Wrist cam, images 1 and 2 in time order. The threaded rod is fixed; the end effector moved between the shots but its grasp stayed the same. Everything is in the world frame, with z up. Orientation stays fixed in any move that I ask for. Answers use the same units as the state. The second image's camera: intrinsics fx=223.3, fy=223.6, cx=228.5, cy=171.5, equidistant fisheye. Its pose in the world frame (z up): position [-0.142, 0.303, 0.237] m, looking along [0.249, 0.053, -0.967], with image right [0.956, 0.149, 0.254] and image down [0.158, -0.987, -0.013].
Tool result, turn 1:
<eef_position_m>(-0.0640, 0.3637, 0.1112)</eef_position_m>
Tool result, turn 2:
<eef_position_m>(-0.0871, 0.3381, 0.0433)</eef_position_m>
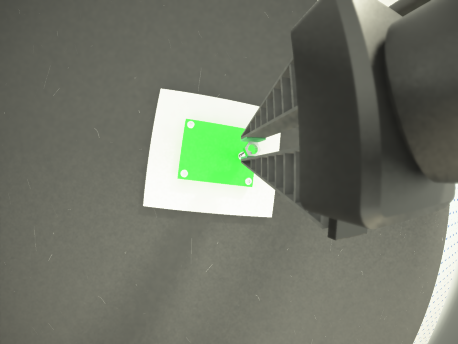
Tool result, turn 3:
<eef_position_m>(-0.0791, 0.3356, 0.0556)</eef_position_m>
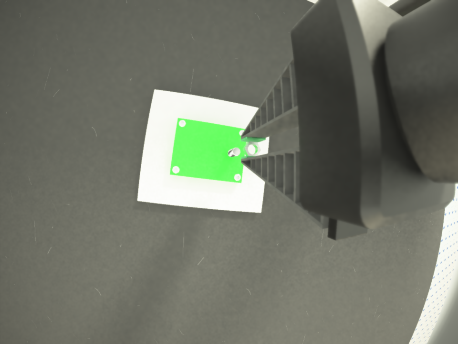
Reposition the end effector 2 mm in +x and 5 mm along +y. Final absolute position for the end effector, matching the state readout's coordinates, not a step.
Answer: (-0.0771, 0.3406, 0.0556)
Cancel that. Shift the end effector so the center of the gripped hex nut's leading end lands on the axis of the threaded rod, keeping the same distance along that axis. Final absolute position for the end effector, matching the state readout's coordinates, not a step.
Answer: (-0.0869, 0.3343, 0.0556)
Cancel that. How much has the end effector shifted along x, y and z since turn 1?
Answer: (-0.0151, -0.0281, -0.0556)
